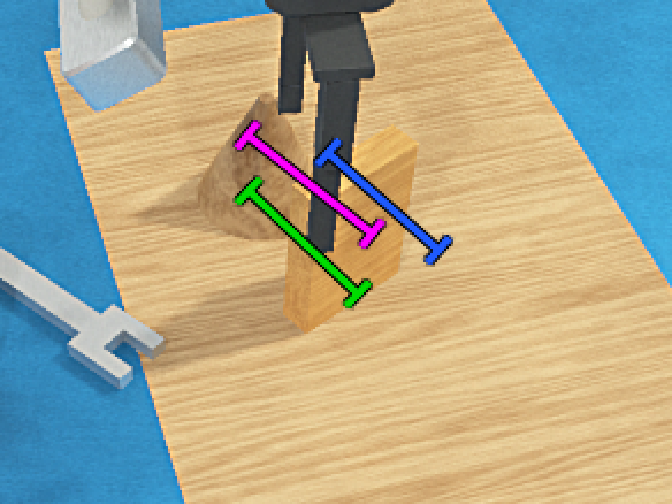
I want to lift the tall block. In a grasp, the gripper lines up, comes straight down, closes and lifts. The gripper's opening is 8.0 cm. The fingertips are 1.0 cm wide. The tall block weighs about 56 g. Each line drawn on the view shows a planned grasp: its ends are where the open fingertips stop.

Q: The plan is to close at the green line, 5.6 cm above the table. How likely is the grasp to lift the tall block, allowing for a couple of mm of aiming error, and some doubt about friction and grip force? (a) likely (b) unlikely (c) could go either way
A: a
